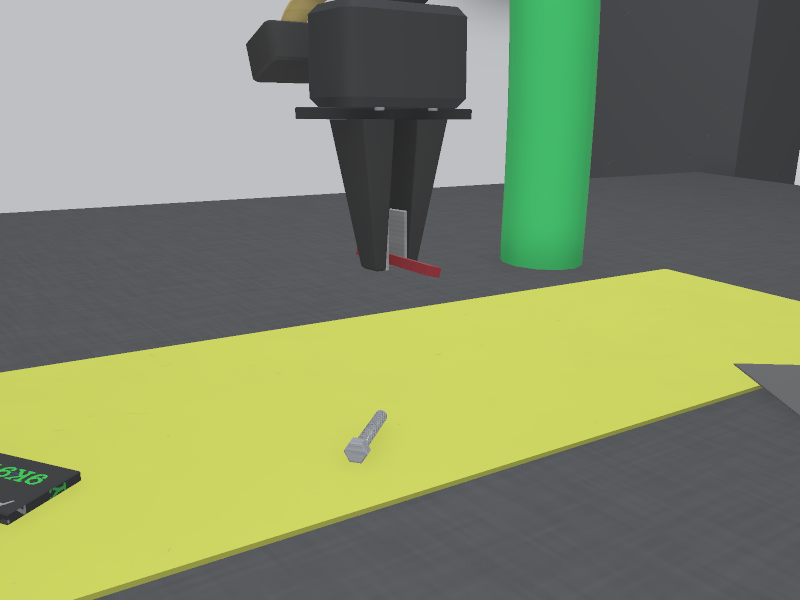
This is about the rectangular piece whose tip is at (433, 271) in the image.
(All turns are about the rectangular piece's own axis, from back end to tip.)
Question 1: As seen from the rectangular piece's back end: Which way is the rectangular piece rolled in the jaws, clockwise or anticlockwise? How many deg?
Anticlockwise, 14.5 deg

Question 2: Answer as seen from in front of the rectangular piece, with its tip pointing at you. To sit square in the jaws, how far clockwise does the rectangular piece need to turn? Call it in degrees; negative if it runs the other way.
-14.5
